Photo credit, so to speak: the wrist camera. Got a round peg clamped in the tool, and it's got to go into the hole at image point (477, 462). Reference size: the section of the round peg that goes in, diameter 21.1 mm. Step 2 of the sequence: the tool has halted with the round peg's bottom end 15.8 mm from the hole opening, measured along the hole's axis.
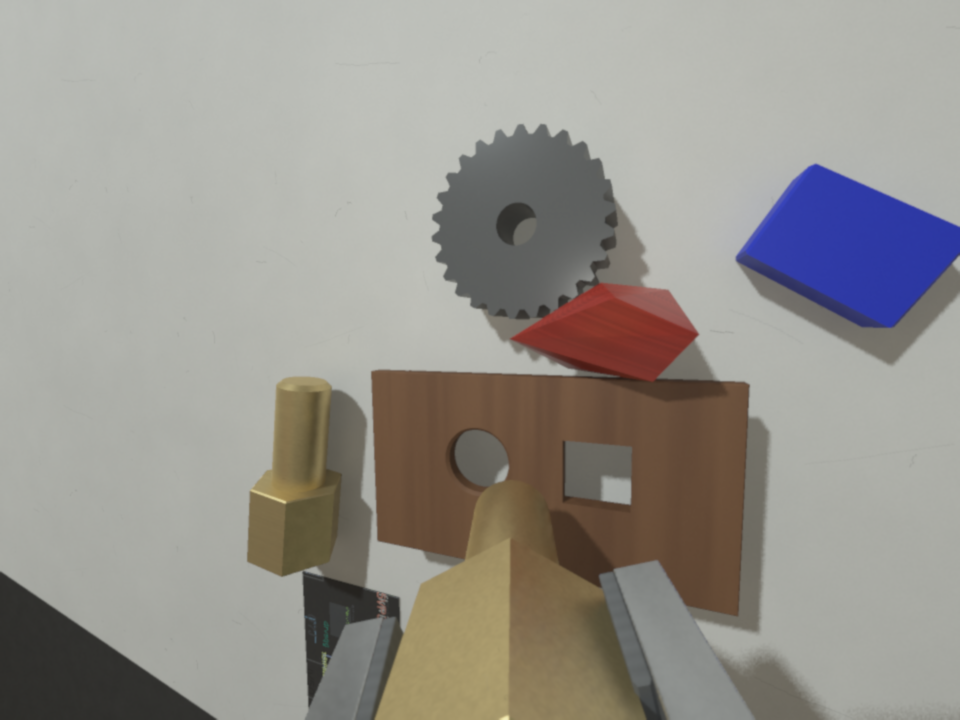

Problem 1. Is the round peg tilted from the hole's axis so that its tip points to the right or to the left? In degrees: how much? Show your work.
Tip at [511, 512]
50 mm back along its center line: [510, 665]
If it were straight, that would be at [430, 643]
The difference has a component of 79.7 px to the right
At about 5.86 px/mm, that's 79.7 / 5.86 = 13.6 mm
Its tail end leans asin(13.6 / 50) = 16° that way, so its tip points to the left
=> Left, 16°
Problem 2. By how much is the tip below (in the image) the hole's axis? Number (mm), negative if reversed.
7.4
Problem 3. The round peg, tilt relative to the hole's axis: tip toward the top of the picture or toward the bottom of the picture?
Up
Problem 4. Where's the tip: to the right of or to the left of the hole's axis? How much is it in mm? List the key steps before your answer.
Tip at [511, 512], hole at [477, 462]
Gap along the axis ≈ 15.8 mm
Pushed straight in, it lands at [525, 490]
Its miss has a component of 48.8 px to the right
Scale that way ≈ 2.94 px/mm
Offset = 48.8 / 2.94 = 16.6 mm
=> Right, 16.6 mm
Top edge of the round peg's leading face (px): [512, 484]
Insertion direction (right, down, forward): [0.35, -0.09, 0.93]
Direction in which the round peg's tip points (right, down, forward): [0.08, -0.12, 0.99]
